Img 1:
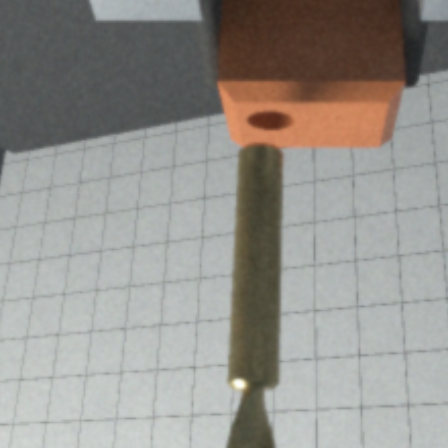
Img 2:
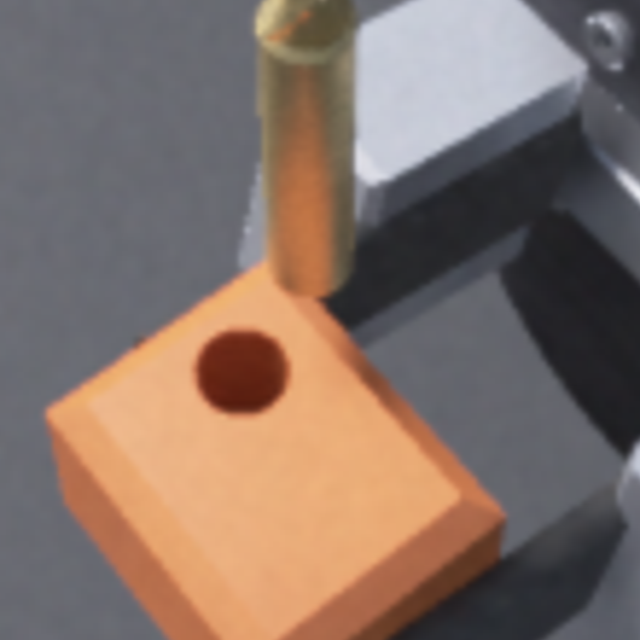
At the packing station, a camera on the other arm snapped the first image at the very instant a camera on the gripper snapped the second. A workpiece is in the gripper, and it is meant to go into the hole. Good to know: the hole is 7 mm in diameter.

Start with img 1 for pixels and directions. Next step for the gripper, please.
Move the workpiece 1 mm to the right and 7 mm further from the camera. Then slide it straight in.
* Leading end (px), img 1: (261, 149)
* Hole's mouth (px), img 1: (270, 120)
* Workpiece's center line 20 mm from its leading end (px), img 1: (256, 299)
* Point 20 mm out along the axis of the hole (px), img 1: (266, 255)
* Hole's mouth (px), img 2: (242, 371)
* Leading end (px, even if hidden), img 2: (309, 262)
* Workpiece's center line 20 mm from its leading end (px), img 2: (308, 109)
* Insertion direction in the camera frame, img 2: [0.02, 0.61, 0.79]
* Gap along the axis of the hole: 7 mm
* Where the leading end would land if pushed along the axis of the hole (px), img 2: (309, 311)
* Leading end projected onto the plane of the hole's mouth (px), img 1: (262, 101)
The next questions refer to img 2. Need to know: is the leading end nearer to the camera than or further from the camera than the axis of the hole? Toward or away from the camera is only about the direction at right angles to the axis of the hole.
Further
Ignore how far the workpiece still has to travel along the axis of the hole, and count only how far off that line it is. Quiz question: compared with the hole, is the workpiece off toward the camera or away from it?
Away from it
